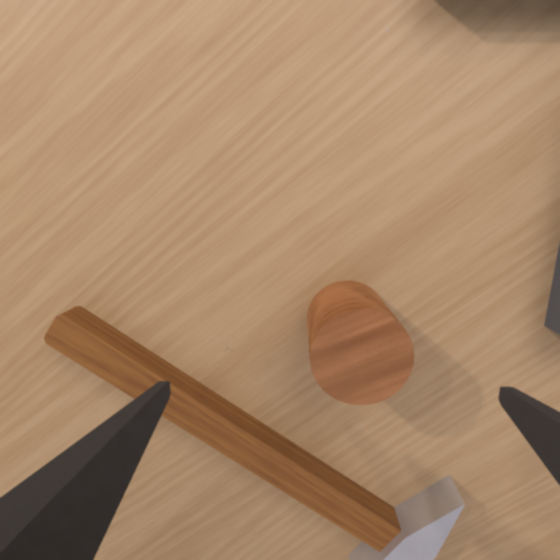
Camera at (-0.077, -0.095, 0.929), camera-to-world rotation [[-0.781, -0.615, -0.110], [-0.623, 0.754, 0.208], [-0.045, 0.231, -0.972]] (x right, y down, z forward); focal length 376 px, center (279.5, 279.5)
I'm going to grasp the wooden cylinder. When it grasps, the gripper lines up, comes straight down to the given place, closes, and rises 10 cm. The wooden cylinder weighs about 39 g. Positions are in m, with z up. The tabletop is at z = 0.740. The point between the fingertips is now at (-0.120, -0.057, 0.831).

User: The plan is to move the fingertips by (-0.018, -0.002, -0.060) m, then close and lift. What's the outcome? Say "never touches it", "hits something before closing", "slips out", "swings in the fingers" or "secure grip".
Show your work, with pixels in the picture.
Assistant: Open fingertips: (249, 339) and (461, 342)
Their height above the table: 0.031 m
Way in: clear.
The fingers overlap it by 0.018 m from their tips.
Width at the pads: 0.040 m
Once gripped, the pads press on it head-on.
Weight: about 39 g
Center of mass: (353, 336), 0.001 m horizontally from the middle of where it's gripped
The pads can hold that.
Answer: secure grip

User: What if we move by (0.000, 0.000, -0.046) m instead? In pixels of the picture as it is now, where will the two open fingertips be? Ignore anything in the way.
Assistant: (207, 330) and (439, 332)
